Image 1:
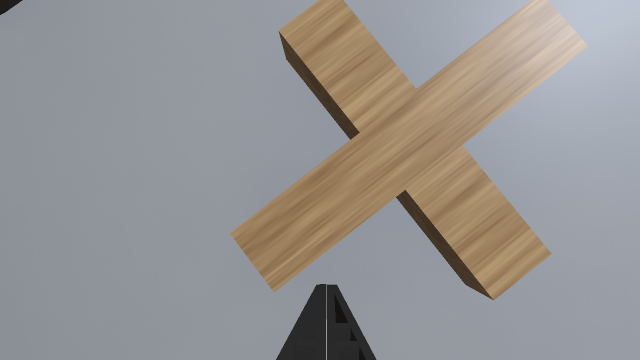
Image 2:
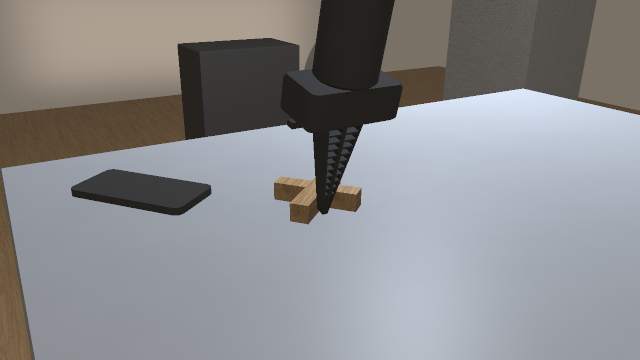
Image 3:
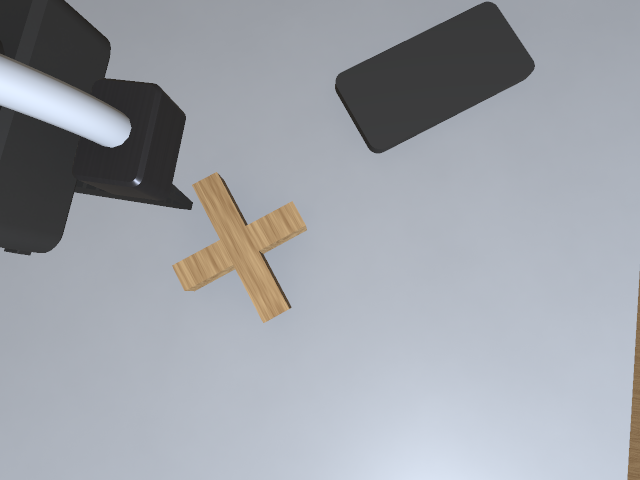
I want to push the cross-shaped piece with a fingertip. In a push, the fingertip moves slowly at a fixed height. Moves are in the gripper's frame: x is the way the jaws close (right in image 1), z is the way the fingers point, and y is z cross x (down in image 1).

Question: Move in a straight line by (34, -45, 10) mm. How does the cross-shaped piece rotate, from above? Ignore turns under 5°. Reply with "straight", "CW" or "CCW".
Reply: CCW

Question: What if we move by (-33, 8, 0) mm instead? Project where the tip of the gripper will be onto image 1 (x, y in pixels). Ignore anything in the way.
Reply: (212, 327)
